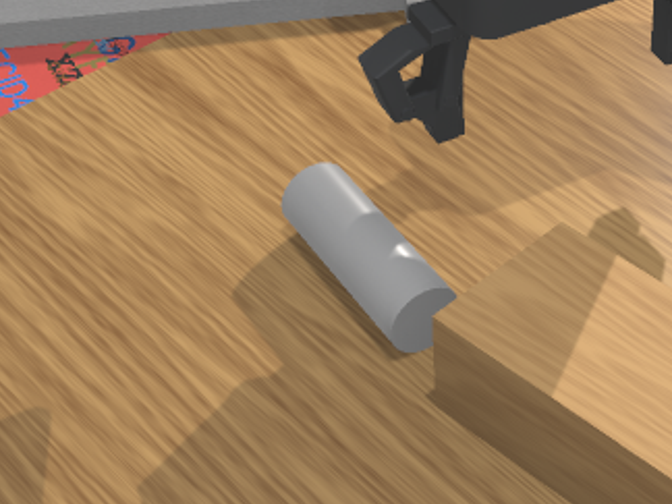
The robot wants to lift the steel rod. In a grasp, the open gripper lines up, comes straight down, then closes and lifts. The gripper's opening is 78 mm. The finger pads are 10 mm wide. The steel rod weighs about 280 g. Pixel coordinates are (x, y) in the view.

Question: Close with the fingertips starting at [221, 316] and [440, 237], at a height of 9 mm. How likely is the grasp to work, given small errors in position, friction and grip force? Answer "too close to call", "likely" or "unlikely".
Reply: likely
